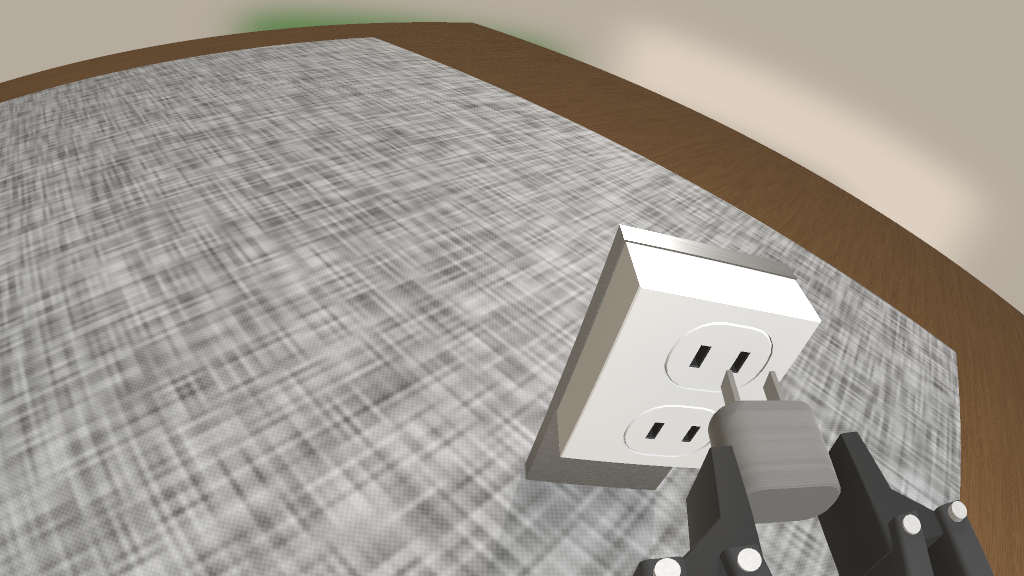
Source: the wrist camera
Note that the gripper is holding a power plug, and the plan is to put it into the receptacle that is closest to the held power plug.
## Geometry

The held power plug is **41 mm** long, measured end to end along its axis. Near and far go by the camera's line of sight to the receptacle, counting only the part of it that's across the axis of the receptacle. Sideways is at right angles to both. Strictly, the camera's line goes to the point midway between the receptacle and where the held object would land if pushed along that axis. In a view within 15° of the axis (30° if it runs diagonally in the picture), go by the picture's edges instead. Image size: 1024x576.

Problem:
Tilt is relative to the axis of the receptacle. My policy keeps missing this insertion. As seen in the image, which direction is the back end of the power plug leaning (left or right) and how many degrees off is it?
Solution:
Left, 4 degrees

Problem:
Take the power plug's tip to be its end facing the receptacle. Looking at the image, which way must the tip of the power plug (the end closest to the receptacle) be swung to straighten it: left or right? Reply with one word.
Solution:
left

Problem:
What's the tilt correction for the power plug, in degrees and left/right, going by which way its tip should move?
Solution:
4° left

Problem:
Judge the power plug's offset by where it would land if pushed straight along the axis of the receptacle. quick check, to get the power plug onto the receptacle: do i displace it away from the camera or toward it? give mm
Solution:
toward the camera, 5.1 mm

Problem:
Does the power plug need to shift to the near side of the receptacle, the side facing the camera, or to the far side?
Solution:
near

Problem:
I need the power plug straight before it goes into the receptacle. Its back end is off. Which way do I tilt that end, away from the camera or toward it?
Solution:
Away from the camera.

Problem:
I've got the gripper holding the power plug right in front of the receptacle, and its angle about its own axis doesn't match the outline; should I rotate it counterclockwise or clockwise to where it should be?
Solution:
Rotate it 12° clockwise.

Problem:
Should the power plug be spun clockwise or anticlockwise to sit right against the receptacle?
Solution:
clockwise

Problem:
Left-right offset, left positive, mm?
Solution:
-5.0 mm
